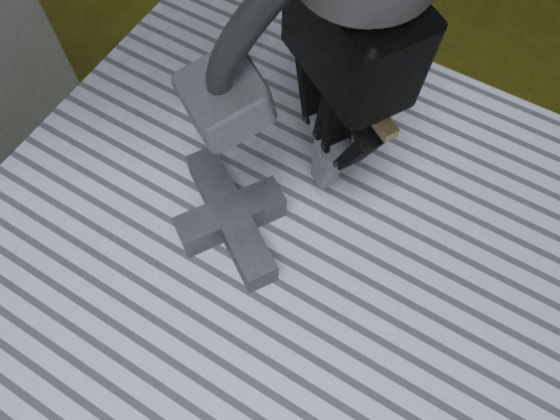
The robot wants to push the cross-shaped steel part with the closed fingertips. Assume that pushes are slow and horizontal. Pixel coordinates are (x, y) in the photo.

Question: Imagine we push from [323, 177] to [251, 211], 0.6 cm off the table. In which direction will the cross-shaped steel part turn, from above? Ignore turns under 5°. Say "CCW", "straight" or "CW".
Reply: straight
